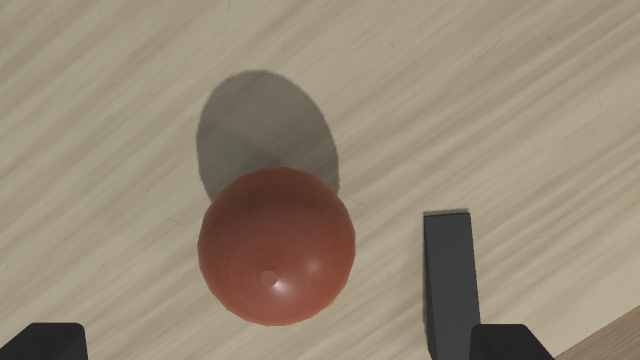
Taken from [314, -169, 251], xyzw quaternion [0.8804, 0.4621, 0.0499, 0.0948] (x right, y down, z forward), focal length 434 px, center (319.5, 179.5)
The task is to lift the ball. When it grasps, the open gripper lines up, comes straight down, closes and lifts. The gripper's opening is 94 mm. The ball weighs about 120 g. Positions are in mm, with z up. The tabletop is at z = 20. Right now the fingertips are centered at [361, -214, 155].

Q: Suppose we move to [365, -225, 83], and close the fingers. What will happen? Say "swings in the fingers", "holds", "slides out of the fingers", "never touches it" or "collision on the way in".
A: slides out of the fingers

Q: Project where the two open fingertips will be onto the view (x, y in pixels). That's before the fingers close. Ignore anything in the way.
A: [166, 265] and [393, 266]

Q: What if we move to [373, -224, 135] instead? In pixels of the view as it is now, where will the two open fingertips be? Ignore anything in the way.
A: [125, 353] and [438, 354]

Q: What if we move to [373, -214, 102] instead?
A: [183, 288] and [436, 289]
